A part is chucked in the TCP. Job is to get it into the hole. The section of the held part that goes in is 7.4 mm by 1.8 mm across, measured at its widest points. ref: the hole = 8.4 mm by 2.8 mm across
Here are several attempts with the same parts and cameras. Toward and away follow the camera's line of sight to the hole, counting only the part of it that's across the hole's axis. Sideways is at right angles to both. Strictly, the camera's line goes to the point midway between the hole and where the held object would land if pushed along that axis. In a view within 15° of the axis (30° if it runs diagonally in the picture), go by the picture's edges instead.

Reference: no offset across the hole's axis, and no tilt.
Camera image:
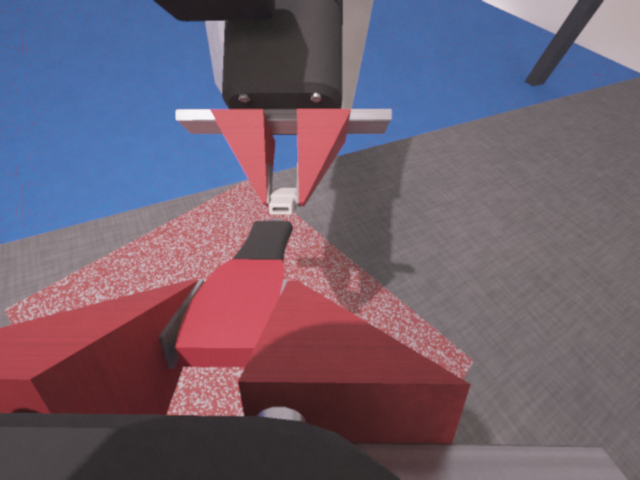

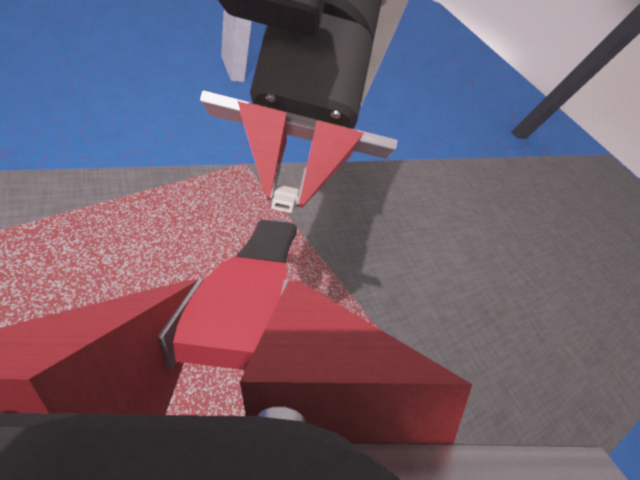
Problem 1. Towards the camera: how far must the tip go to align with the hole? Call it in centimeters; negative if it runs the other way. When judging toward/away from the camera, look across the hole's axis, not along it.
-0.3

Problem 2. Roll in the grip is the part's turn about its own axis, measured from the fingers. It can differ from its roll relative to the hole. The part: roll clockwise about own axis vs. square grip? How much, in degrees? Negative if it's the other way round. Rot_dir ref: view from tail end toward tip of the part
7

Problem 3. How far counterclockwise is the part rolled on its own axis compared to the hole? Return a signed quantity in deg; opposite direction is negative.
7

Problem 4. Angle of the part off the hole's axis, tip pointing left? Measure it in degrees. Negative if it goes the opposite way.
-2

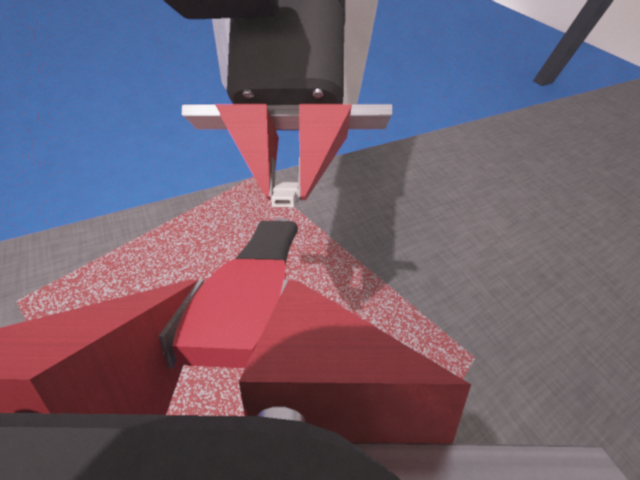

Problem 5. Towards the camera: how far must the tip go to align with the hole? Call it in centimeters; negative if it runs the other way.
0.1

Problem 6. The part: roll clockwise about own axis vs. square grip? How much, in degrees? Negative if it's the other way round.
0

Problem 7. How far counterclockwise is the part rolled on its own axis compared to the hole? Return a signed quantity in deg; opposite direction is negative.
0

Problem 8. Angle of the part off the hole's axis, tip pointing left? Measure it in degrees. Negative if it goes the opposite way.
-1

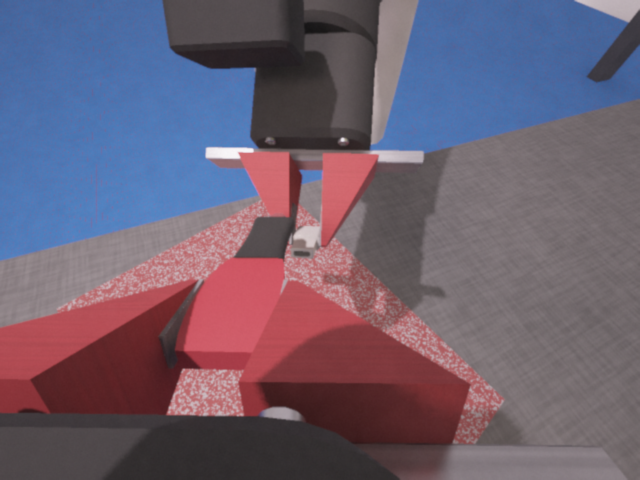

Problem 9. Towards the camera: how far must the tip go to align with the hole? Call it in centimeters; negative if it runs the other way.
-1.4

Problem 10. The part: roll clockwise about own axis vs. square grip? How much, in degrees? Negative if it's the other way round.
0

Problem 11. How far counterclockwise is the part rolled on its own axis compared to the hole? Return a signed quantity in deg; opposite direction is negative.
0

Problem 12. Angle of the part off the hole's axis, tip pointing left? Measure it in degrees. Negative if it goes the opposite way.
6

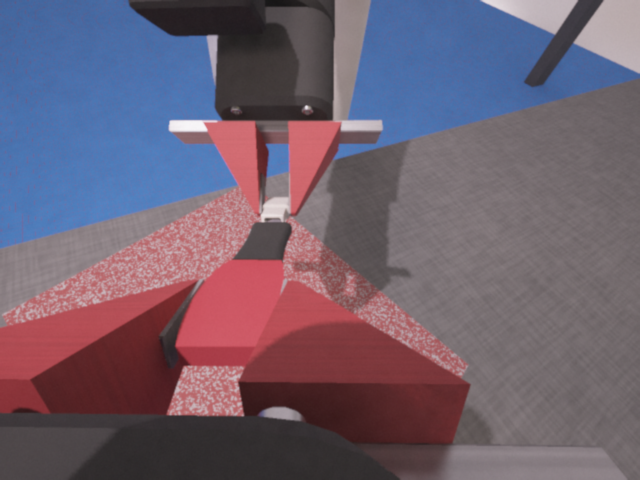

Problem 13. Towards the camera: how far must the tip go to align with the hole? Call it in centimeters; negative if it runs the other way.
-0.6

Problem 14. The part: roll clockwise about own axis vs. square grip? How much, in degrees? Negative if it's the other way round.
0

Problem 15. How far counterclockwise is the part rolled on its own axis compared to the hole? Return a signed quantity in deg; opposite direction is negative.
0

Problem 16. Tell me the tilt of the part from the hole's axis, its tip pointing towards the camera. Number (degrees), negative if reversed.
-1

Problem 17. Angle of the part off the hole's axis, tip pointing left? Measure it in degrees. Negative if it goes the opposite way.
0

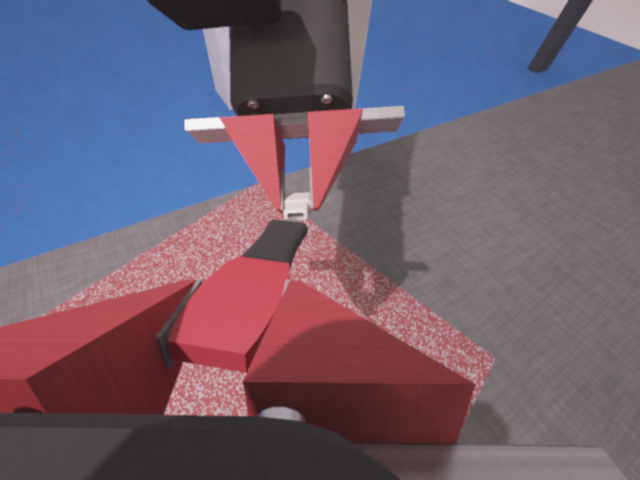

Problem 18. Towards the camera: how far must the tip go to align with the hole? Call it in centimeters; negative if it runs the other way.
-0.2

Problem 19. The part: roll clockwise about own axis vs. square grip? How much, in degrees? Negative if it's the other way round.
4

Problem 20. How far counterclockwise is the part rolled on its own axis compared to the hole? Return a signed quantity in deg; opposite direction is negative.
-7

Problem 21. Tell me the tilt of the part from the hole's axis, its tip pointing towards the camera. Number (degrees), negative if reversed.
2

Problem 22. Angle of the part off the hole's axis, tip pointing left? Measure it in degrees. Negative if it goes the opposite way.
-7
